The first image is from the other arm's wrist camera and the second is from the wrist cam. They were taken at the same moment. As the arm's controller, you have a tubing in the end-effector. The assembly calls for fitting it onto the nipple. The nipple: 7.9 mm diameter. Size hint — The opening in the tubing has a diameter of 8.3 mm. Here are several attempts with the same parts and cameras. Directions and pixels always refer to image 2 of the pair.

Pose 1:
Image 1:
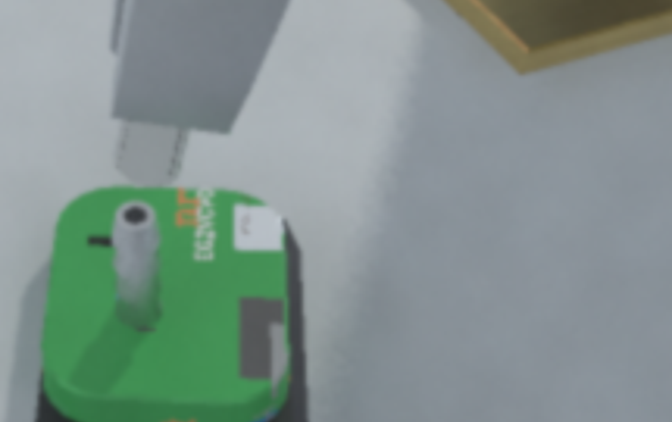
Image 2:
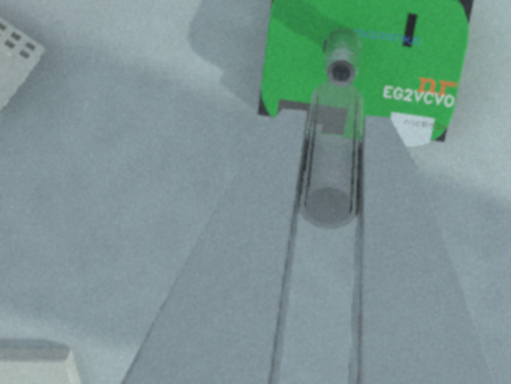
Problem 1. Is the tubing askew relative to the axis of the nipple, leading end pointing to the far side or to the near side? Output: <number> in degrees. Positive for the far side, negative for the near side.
-12

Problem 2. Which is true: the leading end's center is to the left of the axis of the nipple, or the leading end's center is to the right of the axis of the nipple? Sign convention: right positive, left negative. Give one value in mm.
0

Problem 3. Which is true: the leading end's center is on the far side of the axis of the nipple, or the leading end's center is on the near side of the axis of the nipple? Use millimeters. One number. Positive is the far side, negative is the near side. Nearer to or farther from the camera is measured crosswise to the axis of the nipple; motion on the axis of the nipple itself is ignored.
2

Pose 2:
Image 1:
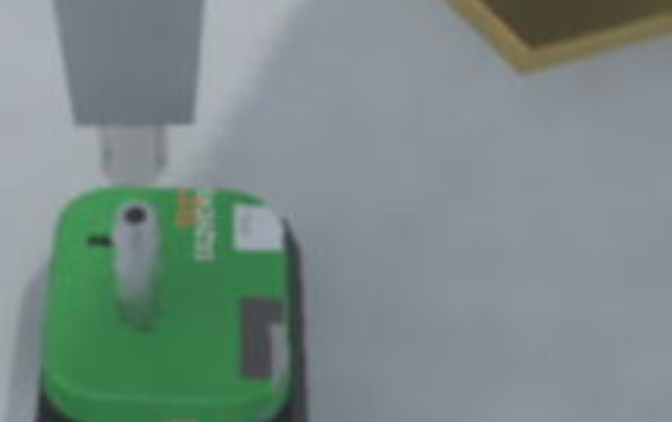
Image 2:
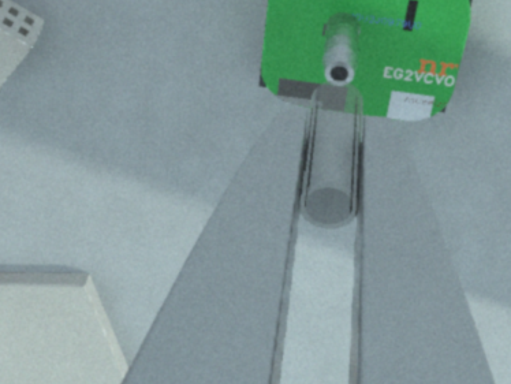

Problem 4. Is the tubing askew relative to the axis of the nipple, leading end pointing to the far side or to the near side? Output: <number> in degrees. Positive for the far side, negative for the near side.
0

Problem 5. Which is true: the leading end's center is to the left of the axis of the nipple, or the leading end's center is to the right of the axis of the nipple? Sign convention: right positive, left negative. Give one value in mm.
0

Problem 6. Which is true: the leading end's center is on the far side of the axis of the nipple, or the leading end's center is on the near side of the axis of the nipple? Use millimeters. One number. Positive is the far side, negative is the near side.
0

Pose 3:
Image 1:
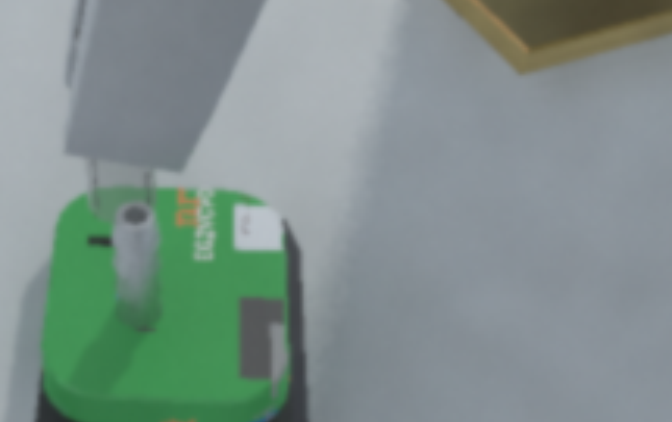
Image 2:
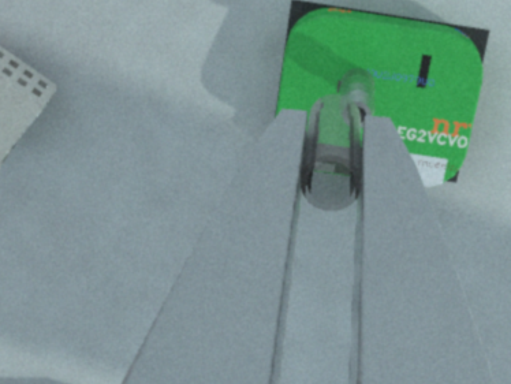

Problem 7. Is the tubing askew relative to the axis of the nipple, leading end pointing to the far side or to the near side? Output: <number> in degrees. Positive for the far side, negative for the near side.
1

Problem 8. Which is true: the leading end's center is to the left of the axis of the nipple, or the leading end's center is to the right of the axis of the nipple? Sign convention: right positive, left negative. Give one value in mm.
-5

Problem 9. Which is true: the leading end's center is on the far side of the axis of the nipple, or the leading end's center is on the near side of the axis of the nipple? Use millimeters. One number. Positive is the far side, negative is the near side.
-2

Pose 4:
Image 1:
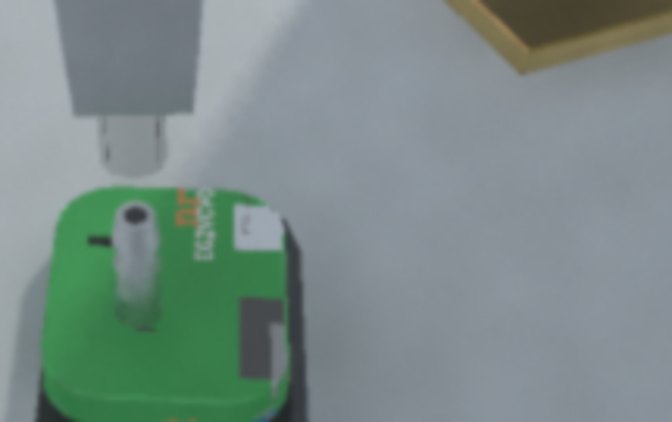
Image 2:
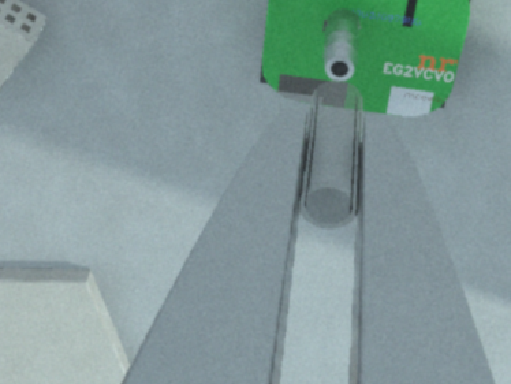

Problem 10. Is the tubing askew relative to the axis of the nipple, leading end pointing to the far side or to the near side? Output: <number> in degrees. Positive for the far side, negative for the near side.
0

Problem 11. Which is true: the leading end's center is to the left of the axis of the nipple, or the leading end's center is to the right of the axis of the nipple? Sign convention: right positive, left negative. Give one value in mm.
0

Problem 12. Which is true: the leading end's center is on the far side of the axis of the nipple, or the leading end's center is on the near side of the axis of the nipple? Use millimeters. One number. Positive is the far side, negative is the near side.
0

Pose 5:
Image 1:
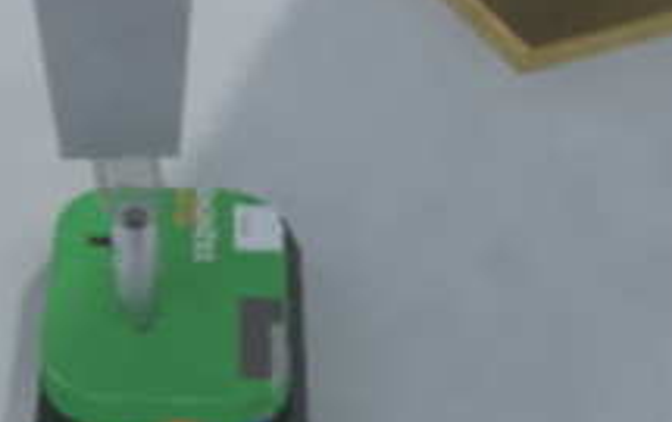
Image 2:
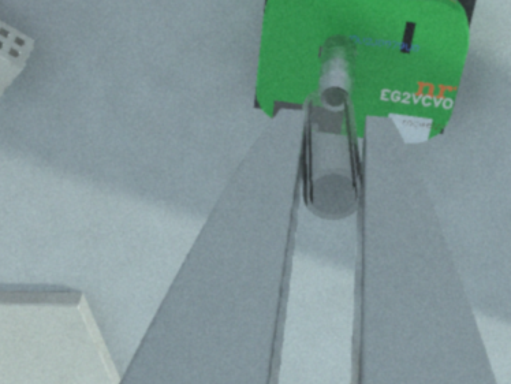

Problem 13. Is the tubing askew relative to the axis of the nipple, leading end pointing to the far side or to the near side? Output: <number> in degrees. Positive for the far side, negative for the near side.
8

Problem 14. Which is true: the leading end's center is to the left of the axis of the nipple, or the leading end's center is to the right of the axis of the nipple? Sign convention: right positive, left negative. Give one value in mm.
-1

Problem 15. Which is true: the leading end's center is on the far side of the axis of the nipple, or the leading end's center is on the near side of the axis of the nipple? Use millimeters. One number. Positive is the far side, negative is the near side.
0
